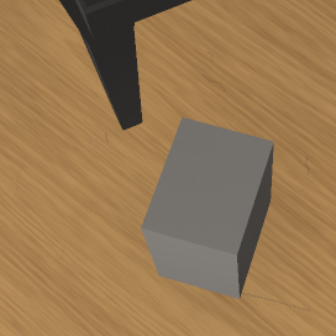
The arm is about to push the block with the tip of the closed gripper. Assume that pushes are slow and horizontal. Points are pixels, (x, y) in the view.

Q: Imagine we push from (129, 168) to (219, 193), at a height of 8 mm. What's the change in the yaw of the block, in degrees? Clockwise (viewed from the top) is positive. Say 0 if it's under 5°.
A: 41
